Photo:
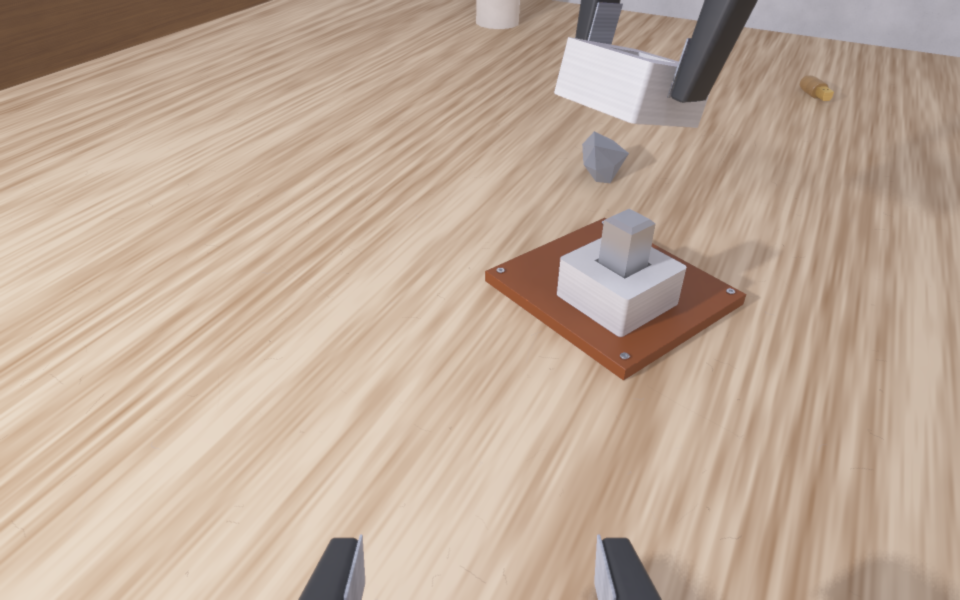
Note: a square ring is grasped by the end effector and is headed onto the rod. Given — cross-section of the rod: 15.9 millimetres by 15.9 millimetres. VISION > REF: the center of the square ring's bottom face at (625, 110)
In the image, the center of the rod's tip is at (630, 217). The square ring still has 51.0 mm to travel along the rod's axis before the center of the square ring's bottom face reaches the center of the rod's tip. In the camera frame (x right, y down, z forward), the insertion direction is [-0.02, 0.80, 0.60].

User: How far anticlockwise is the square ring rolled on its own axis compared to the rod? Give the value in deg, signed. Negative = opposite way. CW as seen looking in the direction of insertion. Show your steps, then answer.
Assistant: Across its bottom, its midline runs from (587, 96) to (667, 126)
Matched to the rod, that would run from (586, 96) to (668, 126)
So it's rolled about 2° clockwise
Final answer: -2
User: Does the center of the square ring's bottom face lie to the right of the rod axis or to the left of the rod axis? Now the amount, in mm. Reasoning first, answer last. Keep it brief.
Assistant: Bottom at (625, 110), rod at (630, 217)
Gap along the axis ≈ 51.0 mm
Pushed straight on, it lands at (608, 225)
Its miss has a component of 20.2 px to the left
Scale that way ≈ 2.35 px/mm
Offset = 20.2 / 2.35 = 8.6 mm
Final answer: left, 8.6 mm
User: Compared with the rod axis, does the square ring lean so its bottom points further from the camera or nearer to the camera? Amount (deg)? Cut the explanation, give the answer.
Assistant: nearer, 14 degrees
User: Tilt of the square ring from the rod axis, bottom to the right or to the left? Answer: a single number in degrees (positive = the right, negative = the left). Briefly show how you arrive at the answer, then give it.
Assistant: Bottom at (625, 110)
20 mm back along its center line: (641, 57)
If it were straight, that would be at (633, 58)
The difference has a component of 7.9 px to the right
At about 2.74 px/mm, that's 7.9 / 2.74 = 2.9 mm
Its upper end leans asin(2.9 / 20) = 8° that way, so its bottom points to the left
Final answer: -8
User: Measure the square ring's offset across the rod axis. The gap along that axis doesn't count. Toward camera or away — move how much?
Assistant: 8.6 mm away from the camera.
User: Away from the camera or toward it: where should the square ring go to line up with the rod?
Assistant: Away from it
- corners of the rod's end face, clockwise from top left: (611, 216), (629, 208), (649, 219), (631, 227)
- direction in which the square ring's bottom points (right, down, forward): [-0.21, 0.88, 0.42]
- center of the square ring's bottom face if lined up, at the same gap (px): (649, 105)
